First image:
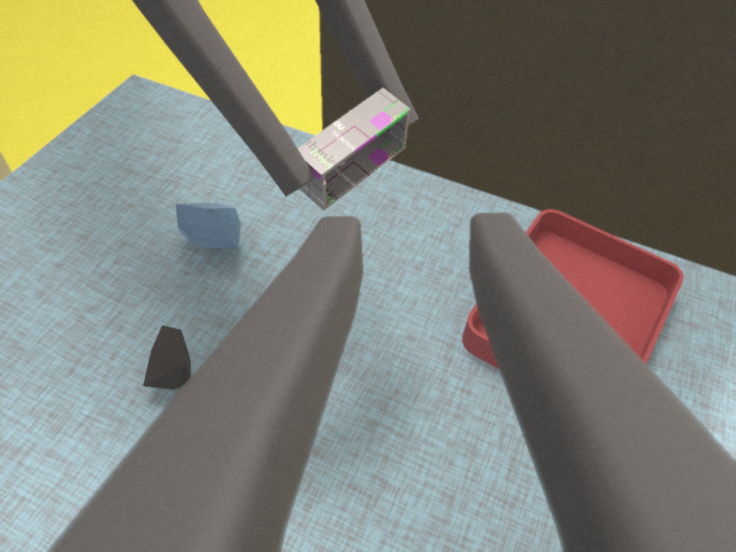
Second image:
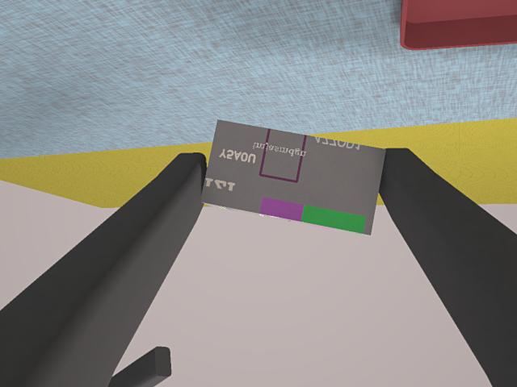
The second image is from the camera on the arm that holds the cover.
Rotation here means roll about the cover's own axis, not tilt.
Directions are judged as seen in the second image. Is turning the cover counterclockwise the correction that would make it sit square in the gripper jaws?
Yes
